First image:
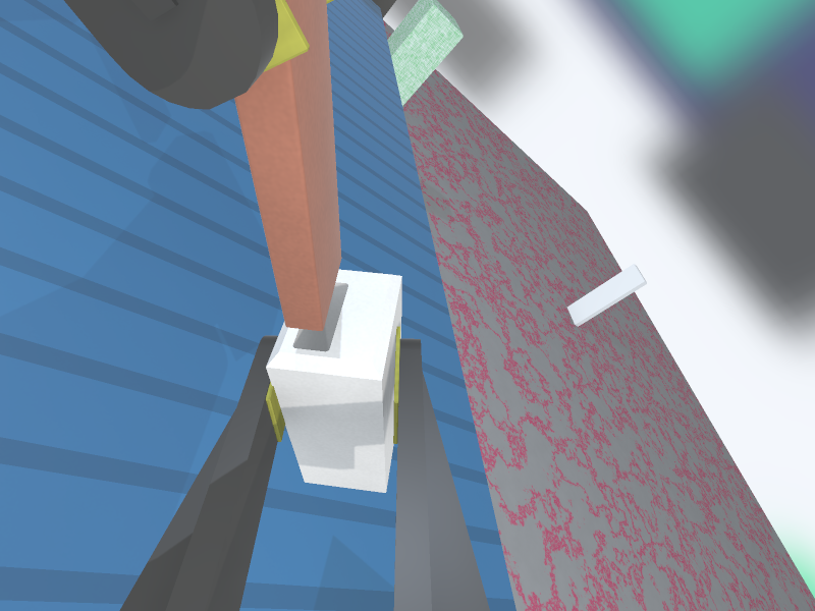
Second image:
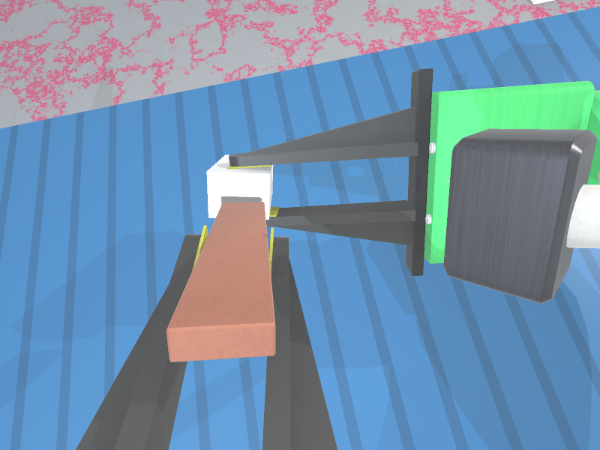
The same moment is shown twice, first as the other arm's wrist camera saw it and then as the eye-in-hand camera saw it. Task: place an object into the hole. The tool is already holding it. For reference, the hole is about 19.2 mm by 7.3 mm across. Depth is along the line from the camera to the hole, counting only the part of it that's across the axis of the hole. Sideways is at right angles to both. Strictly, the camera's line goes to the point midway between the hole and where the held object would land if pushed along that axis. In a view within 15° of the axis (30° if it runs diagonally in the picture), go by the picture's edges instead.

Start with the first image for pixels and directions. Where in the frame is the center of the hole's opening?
[322, 313]
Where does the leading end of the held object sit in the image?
[315, 291]
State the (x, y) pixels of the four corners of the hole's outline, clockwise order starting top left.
[316, 280], [349, 283], [328, 352], [291, 347]
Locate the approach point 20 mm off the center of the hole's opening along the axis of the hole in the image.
[309, 238]
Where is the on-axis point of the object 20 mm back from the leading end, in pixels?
[304, 209]
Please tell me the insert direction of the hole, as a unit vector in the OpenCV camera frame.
[-0.02, 0.68, 0.73]
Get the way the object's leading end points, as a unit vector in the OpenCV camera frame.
[-0.07, 0.62, 0.78]
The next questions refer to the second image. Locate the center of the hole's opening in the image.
[241, 204]
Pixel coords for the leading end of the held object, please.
[243, 209]
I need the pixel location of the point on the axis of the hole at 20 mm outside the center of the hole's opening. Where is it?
[235, 217]
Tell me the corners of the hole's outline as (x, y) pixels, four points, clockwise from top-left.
[220, 196], [261, 197], [261, 212], [221, 210]
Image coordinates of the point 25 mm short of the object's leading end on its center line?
[241, 224]
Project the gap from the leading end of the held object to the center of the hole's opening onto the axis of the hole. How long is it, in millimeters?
8.8 mm
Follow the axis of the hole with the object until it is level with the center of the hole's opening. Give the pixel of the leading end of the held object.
[245, 204]
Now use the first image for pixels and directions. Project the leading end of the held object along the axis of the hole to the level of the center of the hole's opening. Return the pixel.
[320, 321]
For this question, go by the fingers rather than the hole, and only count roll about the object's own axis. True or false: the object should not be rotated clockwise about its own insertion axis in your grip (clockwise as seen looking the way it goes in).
False
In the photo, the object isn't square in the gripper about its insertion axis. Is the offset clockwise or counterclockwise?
Counterclockwise
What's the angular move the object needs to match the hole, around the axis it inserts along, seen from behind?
2 degrees clockwise
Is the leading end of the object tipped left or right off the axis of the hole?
left
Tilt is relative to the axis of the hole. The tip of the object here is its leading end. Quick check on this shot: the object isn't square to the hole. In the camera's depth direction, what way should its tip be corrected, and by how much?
Toward the camera, 5°
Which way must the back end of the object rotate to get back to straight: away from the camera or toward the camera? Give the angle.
Away from the camera, 5°
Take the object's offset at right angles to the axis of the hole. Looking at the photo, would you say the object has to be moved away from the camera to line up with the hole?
Yes
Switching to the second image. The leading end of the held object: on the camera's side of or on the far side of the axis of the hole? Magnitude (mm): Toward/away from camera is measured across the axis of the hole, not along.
0.9 mm to the camera's side
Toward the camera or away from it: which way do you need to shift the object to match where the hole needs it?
Away
